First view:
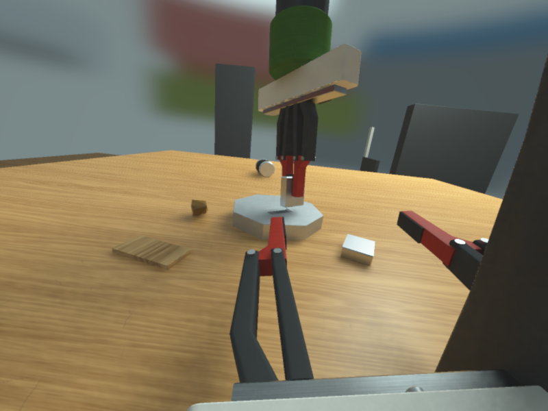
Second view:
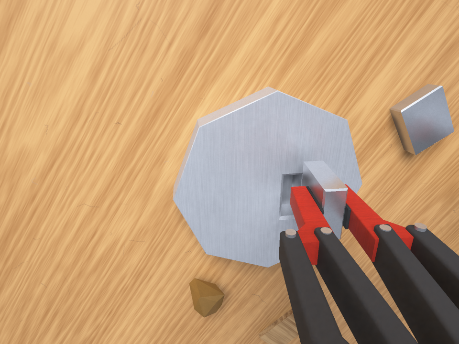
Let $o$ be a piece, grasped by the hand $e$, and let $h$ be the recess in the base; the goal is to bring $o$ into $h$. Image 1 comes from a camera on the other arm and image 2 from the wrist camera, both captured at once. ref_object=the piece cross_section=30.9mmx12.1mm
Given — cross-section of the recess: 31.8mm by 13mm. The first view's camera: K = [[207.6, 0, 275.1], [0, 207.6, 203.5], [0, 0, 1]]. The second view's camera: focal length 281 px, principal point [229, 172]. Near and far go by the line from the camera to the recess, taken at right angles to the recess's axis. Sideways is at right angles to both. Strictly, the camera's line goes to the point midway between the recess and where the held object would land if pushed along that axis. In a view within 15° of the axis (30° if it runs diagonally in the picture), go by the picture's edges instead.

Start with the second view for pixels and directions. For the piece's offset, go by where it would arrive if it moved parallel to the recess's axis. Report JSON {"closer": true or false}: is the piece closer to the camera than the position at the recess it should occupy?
{"closer": true}
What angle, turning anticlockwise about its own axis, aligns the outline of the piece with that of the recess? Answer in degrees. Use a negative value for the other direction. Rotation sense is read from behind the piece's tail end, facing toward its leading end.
-2
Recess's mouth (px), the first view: [279, 210]
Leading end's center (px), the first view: [291, 205]
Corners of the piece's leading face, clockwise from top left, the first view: [280, 205], [297, 204], [302, 205], [285, 207]
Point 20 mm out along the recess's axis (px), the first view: [280, 197]
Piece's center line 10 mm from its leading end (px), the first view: [292, 198]
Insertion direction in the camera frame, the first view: [-0.10, 0.95, 0.31]
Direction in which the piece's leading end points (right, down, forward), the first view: [-0.03, 0.98, 0.20]
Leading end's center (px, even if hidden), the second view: [310, 183]
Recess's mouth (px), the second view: [292, 197]
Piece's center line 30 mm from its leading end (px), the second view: [326, 207]
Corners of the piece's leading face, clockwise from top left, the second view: [304, 162], [321, 161], [317, 202], [301, 203]
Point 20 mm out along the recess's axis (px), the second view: [303, 212]
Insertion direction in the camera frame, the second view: [-0.15, -0.39, 0.91]
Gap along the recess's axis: 9.1 mm
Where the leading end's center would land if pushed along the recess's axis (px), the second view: [305, 177]
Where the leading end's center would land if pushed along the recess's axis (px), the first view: [291, 212]
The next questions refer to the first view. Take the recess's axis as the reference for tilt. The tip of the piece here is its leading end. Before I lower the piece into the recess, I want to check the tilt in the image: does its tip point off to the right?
Yes
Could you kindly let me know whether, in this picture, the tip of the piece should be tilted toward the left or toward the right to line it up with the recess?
The tip should be tilted toward the left.
